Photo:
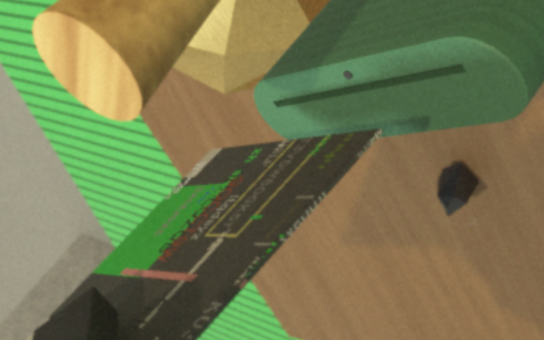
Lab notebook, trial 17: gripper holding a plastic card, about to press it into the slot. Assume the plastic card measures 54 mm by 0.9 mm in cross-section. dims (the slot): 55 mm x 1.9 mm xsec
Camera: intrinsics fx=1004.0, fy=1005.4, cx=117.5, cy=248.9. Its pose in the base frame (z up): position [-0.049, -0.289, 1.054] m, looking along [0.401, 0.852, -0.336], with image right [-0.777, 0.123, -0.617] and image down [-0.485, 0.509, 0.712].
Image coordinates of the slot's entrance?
(358, 88)

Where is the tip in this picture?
(287, 141)

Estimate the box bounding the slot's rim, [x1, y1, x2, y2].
[273, 64, 464, 107]

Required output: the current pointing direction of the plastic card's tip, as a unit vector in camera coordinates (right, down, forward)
[0.66, -0.68, 0.32]

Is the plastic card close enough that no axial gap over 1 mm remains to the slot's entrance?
no

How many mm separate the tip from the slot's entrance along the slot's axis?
21.4 mm

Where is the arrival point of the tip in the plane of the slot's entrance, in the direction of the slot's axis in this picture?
(346, 69)

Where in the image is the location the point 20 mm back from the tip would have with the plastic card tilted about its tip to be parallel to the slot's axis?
(227, 213)

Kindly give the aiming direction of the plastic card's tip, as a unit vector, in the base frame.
[-0.06, 0.01, -1.00]

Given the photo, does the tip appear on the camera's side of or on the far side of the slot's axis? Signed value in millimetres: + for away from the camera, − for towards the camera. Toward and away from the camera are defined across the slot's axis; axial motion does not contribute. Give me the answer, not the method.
-2.4

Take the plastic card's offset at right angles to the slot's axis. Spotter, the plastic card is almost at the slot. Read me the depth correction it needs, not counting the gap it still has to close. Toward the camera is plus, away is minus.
-2.4 mm

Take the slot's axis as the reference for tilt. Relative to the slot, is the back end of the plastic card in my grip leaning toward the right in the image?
No

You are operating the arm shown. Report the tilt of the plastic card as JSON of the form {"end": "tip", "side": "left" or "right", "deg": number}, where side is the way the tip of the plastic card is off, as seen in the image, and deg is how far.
{"end": "tip", "side": "right", "deg": 3}

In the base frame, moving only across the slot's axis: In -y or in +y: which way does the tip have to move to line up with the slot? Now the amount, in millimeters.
3.8 mm +y

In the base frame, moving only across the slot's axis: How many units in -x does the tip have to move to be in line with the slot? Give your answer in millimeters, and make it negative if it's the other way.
+3.1

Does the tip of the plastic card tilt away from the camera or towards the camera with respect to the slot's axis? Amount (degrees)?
1 degree towards

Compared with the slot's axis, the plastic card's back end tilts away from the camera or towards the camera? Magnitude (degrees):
1 degree away
